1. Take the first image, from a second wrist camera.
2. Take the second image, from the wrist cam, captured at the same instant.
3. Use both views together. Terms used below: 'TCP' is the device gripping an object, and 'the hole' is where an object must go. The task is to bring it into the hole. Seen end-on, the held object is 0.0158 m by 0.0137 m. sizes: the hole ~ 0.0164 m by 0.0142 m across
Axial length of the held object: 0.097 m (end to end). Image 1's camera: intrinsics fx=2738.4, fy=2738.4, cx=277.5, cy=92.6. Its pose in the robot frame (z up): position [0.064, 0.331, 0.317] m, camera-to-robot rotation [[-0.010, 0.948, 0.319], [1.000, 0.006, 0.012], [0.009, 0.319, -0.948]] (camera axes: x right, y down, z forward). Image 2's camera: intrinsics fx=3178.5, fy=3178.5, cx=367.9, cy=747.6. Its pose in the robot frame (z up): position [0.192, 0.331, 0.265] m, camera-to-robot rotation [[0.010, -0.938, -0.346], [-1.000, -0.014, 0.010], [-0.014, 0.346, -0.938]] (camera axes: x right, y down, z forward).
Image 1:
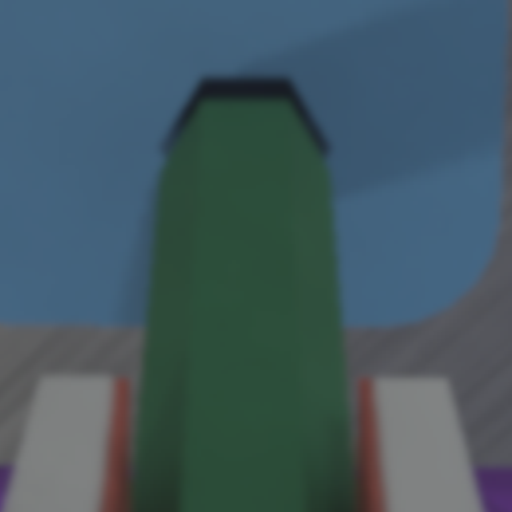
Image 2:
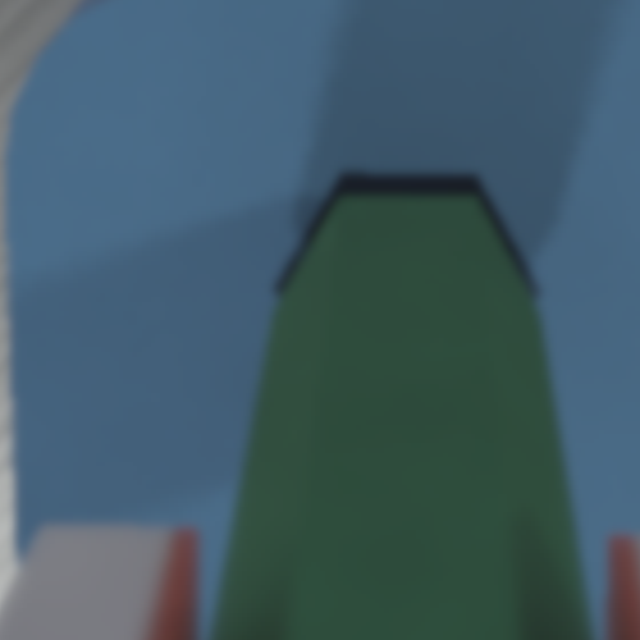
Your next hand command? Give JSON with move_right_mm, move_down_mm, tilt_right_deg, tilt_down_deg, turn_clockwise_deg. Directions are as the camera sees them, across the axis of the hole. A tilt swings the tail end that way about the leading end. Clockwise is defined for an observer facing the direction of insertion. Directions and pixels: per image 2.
{"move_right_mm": 0.0, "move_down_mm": 0.0, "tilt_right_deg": 0, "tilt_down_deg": 0, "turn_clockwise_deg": 0}
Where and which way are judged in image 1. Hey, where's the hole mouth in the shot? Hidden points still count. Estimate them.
(245, 148)
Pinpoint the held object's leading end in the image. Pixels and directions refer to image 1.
(245, 171)
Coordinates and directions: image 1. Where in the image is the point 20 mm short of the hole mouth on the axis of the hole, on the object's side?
(244, 225)
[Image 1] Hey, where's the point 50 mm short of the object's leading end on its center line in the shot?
(243, 401)
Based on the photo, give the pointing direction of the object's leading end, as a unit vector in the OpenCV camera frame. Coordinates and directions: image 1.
[-0.01, -0.32, 0.95]
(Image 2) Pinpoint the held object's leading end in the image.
(406, 312)
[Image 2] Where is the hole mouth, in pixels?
(407, 289)
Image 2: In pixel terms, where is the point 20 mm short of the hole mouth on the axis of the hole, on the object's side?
(406, 367)
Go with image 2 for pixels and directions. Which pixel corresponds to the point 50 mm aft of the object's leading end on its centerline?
(403, 562)
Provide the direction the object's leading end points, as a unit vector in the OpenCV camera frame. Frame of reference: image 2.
[0.01, -0.35, 0.94]
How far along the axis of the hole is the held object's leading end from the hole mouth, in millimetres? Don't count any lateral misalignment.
6.3 mm
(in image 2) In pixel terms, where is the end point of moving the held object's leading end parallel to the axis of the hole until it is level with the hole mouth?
(407, 289)
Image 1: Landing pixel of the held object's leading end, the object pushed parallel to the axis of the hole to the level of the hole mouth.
(245, 148)
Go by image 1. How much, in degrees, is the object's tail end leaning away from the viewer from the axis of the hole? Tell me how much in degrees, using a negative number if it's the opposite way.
0
